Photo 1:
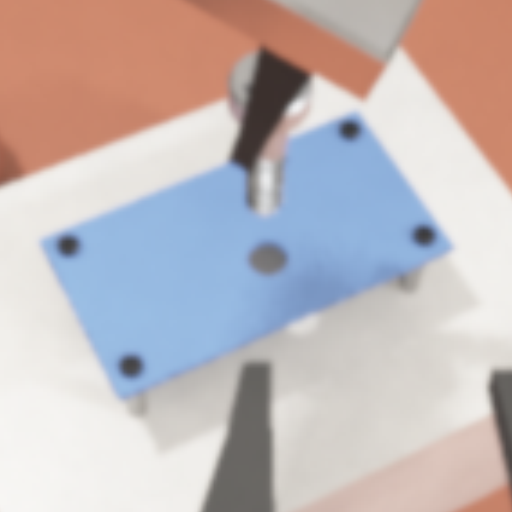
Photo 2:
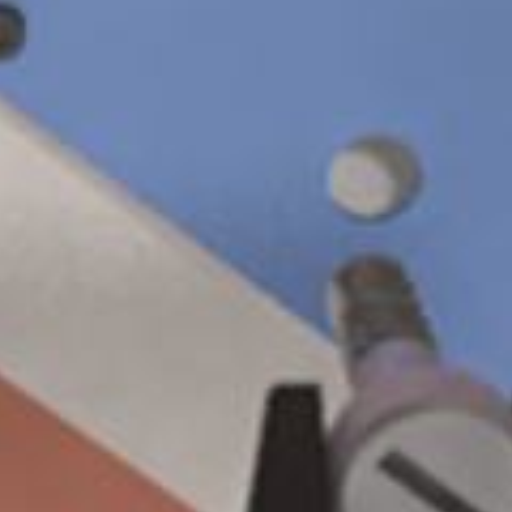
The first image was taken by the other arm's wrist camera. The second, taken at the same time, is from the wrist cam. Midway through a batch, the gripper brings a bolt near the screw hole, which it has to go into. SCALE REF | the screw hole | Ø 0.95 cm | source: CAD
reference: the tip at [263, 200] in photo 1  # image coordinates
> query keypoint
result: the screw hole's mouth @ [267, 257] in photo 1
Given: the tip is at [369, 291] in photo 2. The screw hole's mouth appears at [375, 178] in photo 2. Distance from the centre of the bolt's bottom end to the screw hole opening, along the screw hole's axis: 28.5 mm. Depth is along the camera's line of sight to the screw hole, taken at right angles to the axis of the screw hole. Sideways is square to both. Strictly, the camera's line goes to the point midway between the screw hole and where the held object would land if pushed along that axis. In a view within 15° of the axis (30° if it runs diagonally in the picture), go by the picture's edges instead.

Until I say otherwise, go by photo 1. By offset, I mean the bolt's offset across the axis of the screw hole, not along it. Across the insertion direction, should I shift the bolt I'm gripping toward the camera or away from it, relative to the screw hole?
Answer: I should shift it away from the camera.

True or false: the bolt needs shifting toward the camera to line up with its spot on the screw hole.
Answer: False
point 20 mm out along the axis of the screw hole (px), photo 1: [271, 207]
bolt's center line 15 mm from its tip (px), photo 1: [266, 155]
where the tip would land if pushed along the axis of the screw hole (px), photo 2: [328, 176]
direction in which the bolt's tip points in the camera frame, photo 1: [-0.01, 0.47, 0.89]
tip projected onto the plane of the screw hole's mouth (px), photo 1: [258, 273]
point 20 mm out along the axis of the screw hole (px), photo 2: [407, 256]

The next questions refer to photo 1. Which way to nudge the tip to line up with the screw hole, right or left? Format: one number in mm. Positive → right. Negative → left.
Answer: +2
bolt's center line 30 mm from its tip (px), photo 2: [422, 453]

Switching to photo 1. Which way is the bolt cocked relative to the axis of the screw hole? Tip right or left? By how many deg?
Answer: 0 deg

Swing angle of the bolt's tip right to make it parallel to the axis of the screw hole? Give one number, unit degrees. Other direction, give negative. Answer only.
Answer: 0
